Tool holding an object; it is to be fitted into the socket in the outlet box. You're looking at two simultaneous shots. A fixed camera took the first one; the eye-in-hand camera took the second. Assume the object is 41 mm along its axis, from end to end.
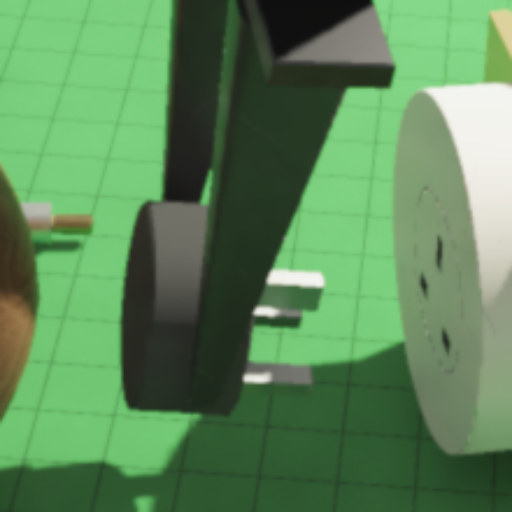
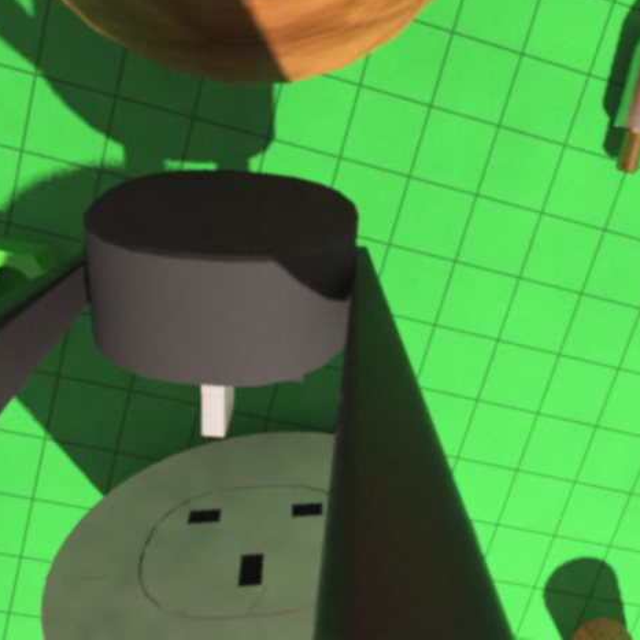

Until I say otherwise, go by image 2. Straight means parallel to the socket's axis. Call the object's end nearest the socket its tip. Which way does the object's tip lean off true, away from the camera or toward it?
Away

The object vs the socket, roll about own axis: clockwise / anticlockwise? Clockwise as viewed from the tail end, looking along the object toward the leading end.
clockwise

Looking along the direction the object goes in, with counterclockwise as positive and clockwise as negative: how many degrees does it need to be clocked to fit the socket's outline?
7°

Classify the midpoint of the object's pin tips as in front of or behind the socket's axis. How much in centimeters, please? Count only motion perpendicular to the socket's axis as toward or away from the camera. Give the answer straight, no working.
behind, 0.5 cm

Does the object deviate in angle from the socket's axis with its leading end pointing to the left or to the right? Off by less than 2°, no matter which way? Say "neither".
left

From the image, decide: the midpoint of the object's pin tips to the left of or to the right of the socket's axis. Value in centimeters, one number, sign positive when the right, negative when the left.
-0.4

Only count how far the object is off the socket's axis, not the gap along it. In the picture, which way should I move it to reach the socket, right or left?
right
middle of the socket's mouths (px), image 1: [437, 279]
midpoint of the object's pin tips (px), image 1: [314, 317]
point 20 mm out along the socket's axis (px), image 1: [352, 287]
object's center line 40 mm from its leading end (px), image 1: [139, 305]
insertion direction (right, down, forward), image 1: [0.97, -0.07, 0.24]
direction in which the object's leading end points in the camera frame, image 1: [0.96, 0.09, 0.27]
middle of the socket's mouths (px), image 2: [253, 542]
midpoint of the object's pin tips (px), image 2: [227, 400]
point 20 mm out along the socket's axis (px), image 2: [249, 454]
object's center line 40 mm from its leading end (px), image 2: [228, 210]
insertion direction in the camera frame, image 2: [0.00, 0.97, 0.23]
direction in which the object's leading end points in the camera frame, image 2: [-0.08, 0.93, 0.36]
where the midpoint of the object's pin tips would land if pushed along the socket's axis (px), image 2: [233, 531]
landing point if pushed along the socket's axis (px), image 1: [440, 304]

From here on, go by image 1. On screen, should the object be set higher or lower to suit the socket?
higher

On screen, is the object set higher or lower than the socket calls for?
lower
